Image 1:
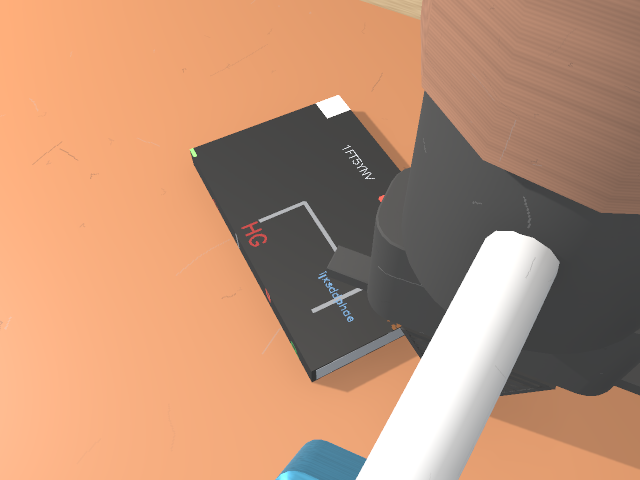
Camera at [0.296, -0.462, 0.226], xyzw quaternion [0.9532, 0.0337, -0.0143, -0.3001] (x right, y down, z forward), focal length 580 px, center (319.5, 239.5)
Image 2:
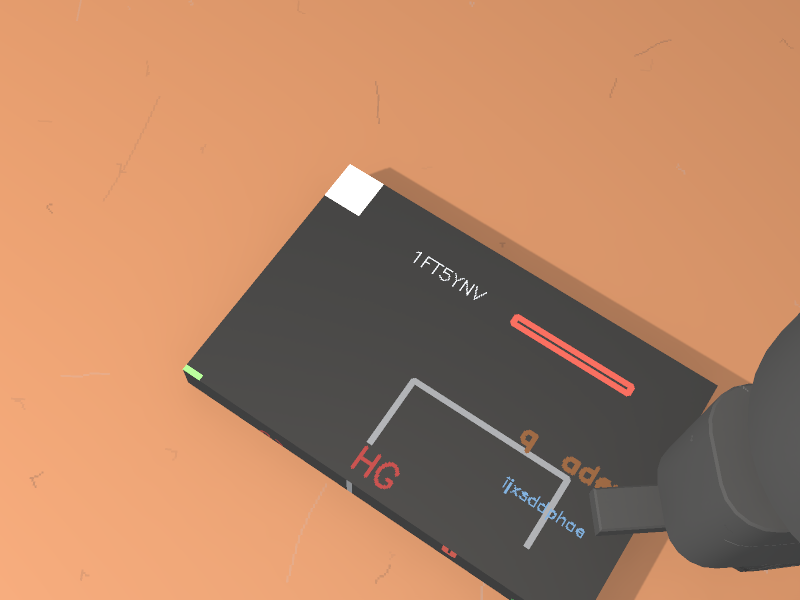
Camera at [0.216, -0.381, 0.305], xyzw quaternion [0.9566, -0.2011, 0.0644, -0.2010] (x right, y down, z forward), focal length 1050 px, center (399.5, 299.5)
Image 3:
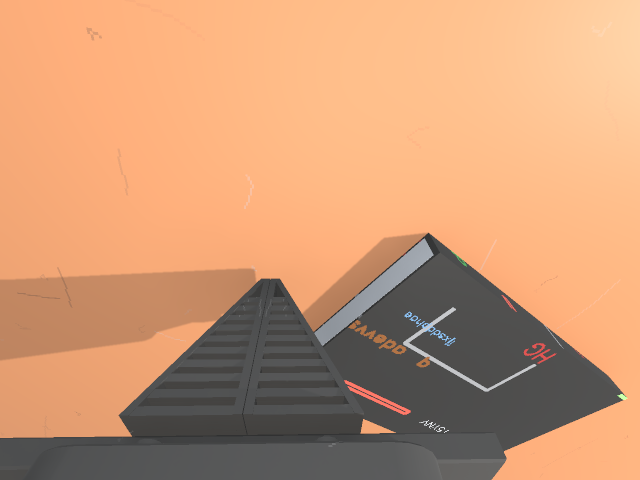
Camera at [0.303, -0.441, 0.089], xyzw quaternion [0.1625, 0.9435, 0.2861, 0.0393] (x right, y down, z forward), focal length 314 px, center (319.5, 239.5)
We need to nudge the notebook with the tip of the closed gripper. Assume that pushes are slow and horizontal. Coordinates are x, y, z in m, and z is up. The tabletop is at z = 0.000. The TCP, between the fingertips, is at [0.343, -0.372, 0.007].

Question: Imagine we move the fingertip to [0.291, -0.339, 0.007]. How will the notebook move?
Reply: It slides, and turns clockwise by about 10° (seen from above).

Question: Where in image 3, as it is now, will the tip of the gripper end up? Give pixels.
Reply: [431, 322]

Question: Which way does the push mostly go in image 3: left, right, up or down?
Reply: right

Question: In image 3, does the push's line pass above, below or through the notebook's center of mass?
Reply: Above it

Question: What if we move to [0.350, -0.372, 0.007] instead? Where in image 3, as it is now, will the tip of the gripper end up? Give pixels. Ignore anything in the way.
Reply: [254, 302]
